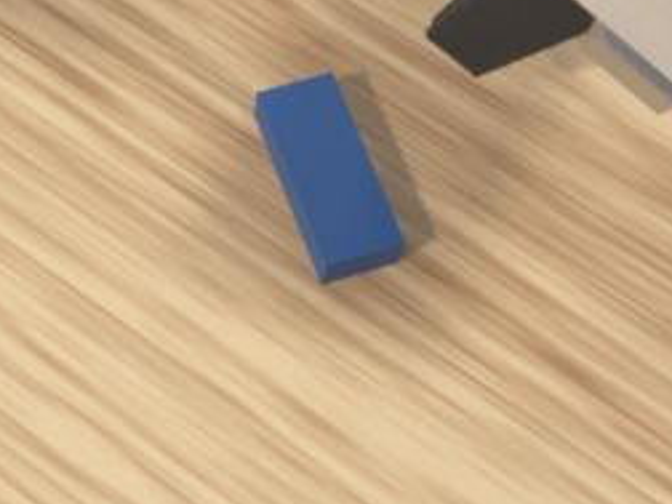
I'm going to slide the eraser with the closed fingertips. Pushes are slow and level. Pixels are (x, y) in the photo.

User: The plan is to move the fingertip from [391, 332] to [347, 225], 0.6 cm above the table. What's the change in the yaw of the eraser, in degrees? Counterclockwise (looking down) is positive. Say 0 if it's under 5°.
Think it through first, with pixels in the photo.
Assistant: In the photo, it goes mostly up.
The center of mass is at [326, 176].
The push's line passes through the center of mass.
Pushing up, through the center of mass, slides it with almost no turn.
Answer: 0
